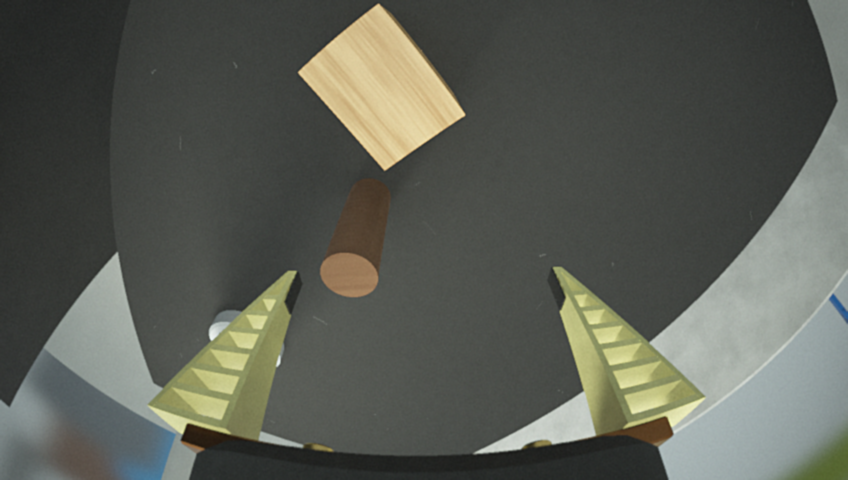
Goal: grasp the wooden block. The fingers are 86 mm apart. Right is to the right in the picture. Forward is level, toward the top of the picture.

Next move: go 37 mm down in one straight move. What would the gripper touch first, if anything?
Nothing
